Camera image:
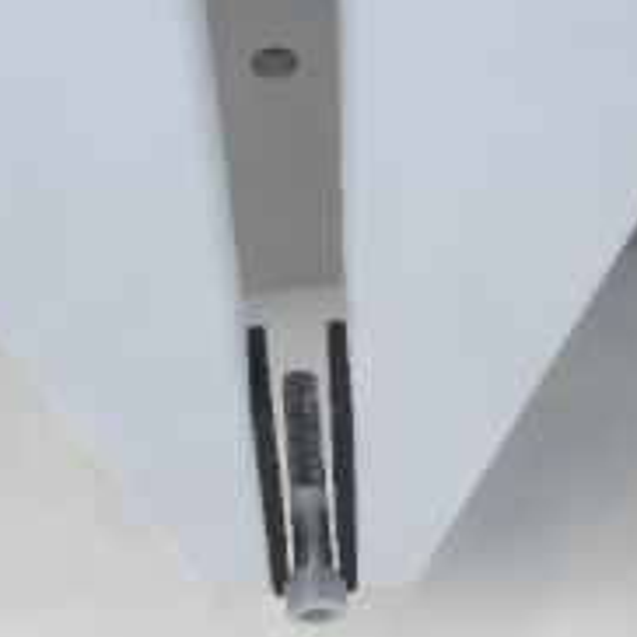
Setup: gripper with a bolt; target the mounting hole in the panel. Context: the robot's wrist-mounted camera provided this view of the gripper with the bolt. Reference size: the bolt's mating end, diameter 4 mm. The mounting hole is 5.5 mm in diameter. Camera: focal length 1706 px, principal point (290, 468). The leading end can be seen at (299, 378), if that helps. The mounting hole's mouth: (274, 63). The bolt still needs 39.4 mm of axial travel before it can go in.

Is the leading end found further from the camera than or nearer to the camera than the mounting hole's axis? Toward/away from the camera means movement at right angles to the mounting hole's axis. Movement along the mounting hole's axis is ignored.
Further
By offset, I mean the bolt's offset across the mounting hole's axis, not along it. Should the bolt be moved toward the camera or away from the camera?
toward the camera
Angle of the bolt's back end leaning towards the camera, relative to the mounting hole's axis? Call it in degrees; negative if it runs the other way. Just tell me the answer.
0.0
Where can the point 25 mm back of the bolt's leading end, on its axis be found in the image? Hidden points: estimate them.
(315, 597)
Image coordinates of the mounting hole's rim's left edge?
(250, 65)
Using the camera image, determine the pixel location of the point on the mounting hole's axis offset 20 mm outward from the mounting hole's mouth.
(285, 208)
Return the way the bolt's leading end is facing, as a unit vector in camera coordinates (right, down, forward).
[-0.06, -0.89, 0.44]
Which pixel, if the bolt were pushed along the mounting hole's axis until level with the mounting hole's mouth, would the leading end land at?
(277, 83)
